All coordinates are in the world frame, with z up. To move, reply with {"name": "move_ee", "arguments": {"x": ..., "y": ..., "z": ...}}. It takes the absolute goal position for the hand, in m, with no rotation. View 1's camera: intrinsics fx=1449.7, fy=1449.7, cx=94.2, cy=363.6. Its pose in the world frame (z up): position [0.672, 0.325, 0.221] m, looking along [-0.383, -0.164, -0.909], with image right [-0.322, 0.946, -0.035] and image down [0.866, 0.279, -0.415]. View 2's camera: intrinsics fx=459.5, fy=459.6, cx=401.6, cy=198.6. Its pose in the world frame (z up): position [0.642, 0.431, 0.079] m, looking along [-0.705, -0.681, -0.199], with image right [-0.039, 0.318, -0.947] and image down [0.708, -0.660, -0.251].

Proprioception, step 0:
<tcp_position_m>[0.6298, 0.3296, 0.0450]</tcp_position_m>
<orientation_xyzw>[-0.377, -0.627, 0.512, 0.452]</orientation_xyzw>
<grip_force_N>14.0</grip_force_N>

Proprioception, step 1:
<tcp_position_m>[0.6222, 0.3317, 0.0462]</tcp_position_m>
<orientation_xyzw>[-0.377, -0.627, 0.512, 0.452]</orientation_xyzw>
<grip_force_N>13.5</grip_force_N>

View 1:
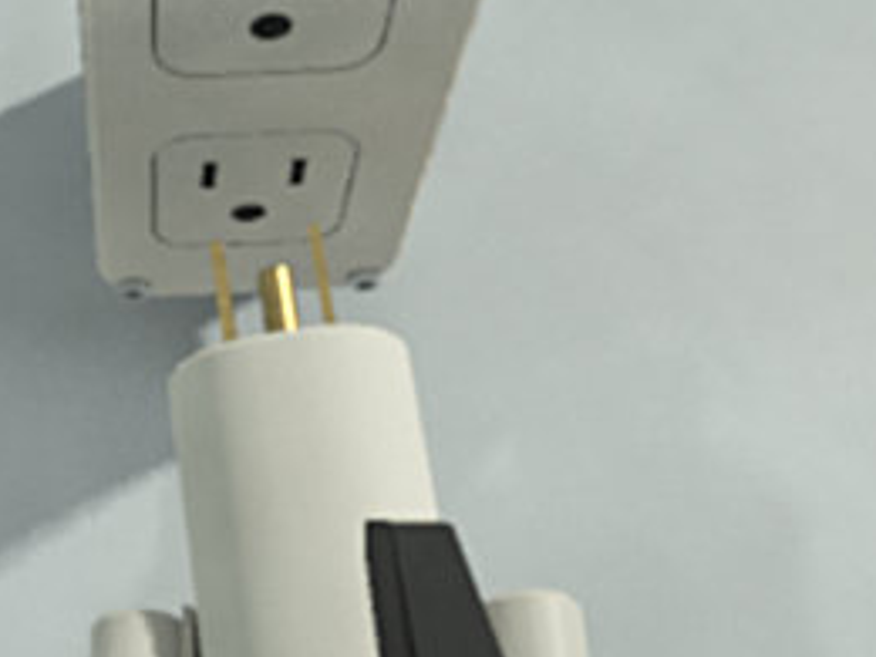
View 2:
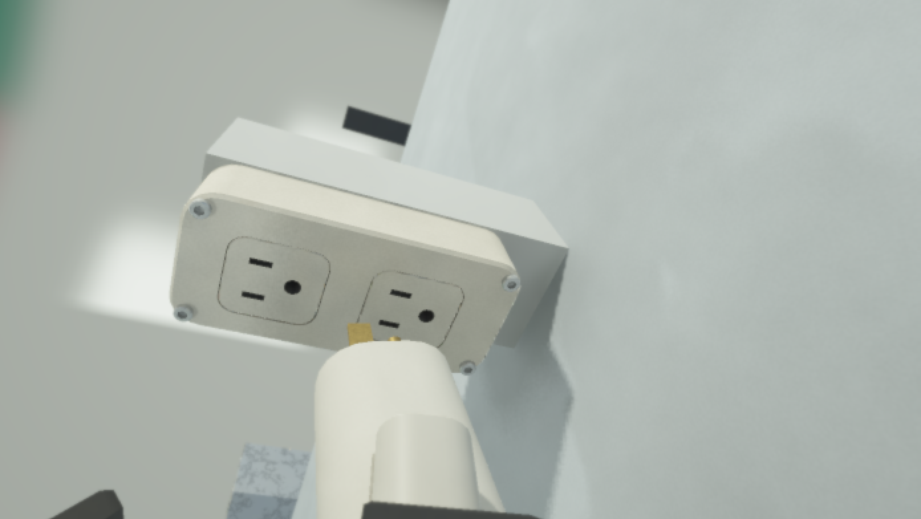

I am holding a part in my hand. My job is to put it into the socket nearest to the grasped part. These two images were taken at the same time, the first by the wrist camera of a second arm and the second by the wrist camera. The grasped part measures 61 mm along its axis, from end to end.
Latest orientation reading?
[-0.377, -0.627, 0.512, 0.452]

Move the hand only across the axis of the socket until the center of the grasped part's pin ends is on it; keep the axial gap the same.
{"name": "move_ee", "arguments": {"x": 0.6223, "y": 0.3313, "z": 0.0335}}
